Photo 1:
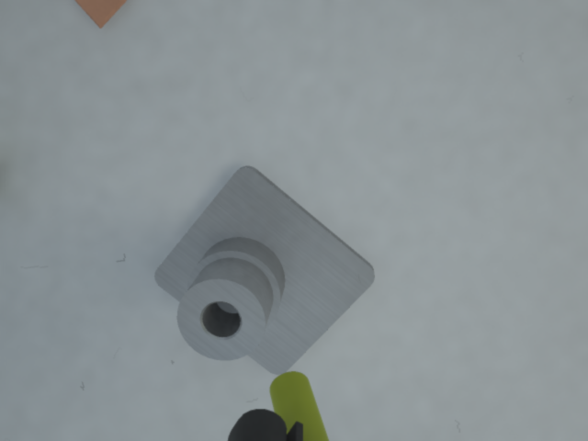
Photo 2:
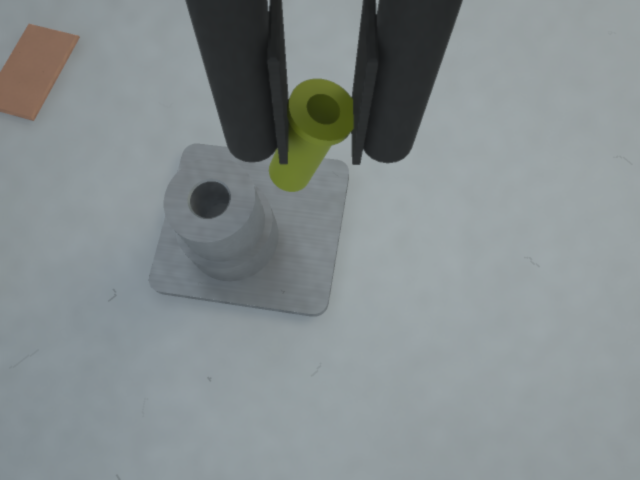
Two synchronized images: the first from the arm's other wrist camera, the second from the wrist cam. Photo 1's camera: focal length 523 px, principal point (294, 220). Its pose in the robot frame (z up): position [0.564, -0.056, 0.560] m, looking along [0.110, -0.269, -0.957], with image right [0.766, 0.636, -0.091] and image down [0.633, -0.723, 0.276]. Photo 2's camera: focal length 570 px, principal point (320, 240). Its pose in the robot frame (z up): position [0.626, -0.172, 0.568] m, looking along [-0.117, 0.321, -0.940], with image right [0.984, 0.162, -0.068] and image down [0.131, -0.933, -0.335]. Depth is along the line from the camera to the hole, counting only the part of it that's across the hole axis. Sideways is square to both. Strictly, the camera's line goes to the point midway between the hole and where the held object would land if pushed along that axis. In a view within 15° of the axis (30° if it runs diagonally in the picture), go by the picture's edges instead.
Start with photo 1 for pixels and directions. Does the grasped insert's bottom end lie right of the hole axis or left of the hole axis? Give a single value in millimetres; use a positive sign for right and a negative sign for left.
21.0

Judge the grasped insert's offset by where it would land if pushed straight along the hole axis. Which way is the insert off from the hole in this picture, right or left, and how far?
Right, 21.0 mm

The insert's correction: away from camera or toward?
Toward the camera.

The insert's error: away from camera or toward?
Away from the camera.

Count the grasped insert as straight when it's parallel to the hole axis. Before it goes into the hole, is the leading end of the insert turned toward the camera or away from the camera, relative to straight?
toward

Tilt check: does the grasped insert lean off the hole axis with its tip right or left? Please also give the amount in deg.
20° left

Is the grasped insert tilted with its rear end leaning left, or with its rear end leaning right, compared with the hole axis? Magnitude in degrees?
20° right
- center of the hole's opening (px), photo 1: (220, 320)
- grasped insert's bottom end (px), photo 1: (289, 387)
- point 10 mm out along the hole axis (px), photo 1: (211, 340)
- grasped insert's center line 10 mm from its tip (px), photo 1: (298, 419)
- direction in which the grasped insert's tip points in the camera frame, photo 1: [-0.21, -0.43, 0.88]
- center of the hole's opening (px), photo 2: (209, 198)
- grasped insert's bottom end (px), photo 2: (289, 172)
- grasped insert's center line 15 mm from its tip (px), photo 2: (306, 140)
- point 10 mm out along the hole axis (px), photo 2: (198, 181)
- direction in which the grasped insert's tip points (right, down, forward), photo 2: [-0.28, 0.32, 0.90]
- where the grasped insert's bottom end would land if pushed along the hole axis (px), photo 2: (295, 194)
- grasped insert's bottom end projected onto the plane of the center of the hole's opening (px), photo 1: (294, 360)

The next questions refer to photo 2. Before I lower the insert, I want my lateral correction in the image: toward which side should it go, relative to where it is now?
The left.

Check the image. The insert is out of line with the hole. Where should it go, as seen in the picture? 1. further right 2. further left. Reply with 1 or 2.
2
